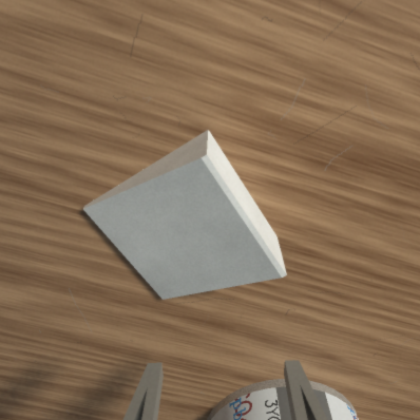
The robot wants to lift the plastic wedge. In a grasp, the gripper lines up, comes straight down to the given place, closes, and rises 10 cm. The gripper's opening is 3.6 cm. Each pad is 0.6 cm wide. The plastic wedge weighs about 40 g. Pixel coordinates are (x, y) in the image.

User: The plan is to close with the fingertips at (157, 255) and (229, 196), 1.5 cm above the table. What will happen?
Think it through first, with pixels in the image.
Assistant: Way in: a finger hits the plastic wedge at (244, 210).
Answer: A finger hits the plastic wedge on the way in.
